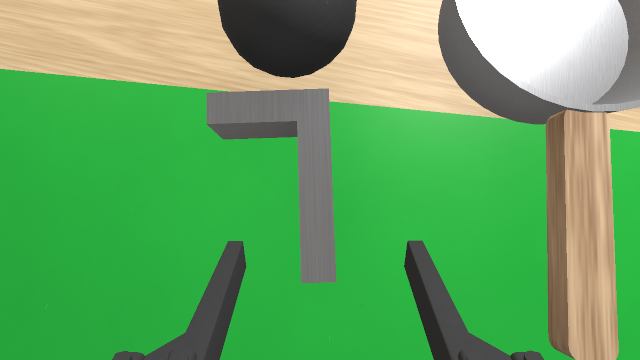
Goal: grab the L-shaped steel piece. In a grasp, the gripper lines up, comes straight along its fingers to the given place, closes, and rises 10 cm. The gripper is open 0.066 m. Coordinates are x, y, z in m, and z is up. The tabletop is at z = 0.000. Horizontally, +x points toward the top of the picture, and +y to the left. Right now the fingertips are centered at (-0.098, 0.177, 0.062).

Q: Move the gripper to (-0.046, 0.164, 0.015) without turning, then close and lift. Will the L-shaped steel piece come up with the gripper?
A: Yes

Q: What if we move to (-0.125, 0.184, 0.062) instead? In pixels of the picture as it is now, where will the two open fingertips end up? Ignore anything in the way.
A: (223, 322) and (389, 322)
